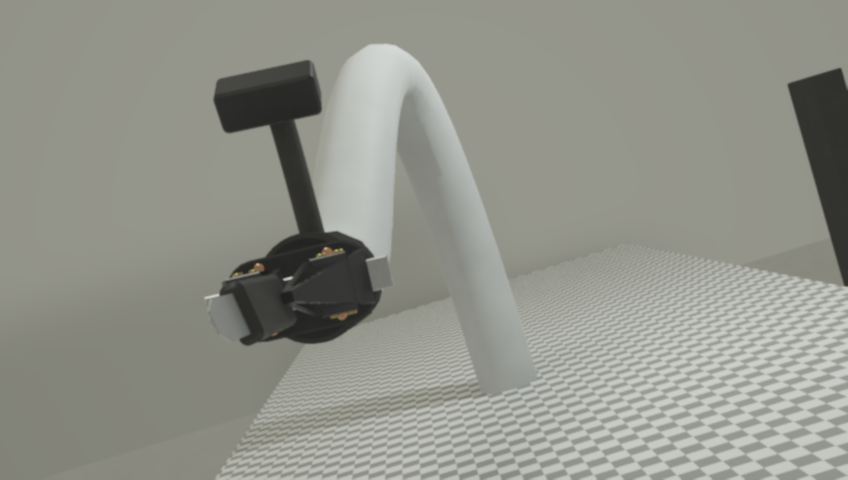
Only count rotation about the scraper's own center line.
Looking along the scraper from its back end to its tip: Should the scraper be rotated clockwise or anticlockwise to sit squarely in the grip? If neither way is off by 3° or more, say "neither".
Anticlockwise
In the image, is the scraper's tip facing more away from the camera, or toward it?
Toward
